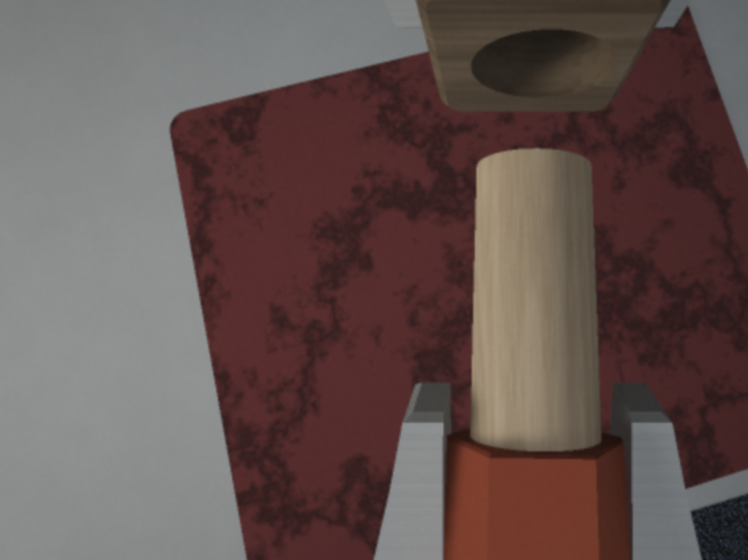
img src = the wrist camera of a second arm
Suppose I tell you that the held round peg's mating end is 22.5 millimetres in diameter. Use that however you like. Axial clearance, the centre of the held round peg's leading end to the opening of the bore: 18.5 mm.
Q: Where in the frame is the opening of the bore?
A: x=543, y=68
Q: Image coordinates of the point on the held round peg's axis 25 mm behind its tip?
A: x=534, y=296
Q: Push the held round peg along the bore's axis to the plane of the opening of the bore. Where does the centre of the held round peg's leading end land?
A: x=532, y=81
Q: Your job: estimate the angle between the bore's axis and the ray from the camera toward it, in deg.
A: 63.5
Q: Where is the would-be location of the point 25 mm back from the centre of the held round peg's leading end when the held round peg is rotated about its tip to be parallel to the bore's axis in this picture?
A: x=536, y=296
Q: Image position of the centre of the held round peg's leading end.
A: x=533, y=168
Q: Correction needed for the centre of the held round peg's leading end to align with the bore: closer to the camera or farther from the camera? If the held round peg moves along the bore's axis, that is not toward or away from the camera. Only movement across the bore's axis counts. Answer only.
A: Closer
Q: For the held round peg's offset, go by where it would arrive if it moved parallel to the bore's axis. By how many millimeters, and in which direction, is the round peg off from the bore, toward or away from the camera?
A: 5.9 mm away from the camera
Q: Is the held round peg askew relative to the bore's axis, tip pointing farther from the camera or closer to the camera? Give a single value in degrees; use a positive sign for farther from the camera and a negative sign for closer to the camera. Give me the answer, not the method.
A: +2.3
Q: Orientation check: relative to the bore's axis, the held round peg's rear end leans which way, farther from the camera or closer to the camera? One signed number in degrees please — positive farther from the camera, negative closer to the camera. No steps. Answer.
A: -2.3
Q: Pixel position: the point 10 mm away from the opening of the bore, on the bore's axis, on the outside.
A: x=544, y=116
